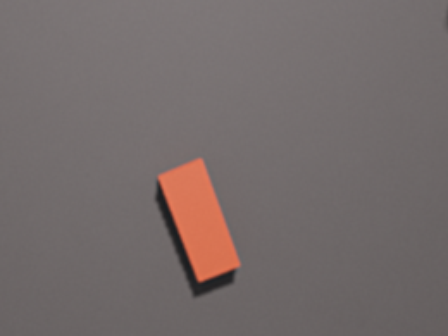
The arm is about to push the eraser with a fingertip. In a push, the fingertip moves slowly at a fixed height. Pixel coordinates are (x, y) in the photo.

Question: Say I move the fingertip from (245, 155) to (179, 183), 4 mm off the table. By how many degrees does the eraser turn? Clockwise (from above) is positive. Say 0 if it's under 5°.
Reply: -43
